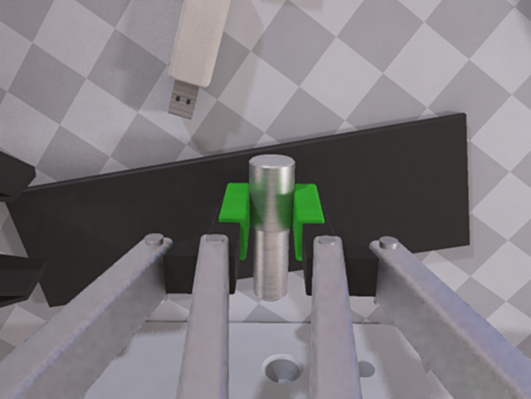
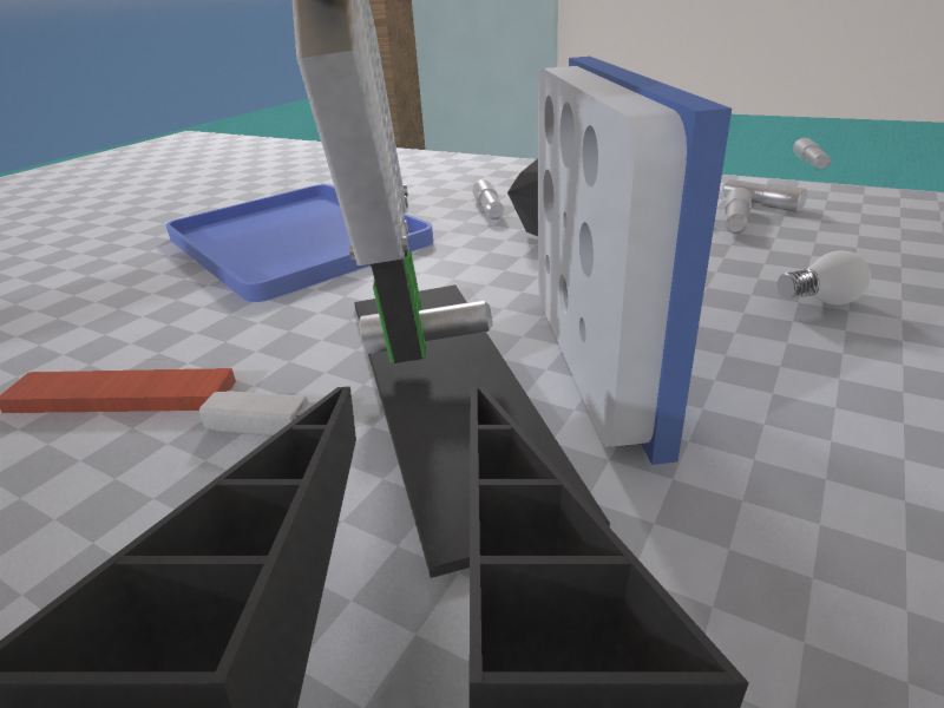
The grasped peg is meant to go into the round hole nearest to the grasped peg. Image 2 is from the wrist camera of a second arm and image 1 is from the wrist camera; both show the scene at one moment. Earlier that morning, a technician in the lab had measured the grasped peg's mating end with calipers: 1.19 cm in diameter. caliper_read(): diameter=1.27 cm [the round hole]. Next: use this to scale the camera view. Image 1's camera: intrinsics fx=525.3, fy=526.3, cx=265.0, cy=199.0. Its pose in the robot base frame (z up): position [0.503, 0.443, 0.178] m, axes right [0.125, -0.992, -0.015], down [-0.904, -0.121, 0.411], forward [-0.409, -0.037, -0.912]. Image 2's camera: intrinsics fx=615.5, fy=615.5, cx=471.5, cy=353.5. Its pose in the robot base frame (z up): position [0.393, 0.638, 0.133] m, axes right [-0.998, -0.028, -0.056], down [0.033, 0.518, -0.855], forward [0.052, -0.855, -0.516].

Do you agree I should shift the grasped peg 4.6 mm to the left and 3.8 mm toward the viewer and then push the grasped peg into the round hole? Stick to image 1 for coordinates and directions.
No. That move goes the wrong way. Swing the grasped peg's rear end 4° toward the viewer, pivoting on its tip. Move the grasped peg 4.6 mm to the right and 3.8 mm toward the viewer. Then guide it straight in.

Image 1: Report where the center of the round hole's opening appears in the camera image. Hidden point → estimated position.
(282, 368)

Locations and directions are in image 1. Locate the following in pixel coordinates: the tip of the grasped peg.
(270, 295)

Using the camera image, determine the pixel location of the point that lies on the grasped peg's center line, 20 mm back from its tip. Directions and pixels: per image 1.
(271, 243)

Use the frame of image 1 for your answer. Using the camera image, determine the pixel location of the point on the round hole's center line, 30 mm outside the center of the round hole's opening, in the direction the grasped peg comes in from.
(283, 299)

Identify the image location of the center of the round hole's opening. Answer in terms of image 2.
(563, 293)

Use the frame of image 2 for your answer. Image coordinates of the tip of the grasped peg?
(491, 315)

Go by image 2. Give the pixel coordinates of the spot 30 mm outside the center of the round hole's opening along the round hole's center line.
(486, 301)

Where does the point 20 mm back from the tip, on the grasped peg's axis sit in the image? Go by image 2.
(439, 323)

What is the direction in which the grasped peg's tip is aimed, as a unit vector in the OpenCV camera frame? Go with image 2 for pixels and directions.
[0.99, -0.16, 0.01]

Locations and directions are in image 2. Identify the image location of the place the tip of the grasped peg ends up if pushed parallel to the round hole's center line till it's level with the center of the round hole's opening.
(565, 307)

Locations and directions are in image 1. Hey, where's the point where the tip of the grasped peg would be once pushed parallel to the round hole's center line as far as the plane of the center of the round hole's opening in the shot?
(270, 360)

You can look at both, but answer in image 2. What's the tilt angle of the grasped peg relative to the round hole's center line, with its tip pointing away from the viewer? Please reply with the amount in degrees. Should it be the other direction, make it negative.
-2
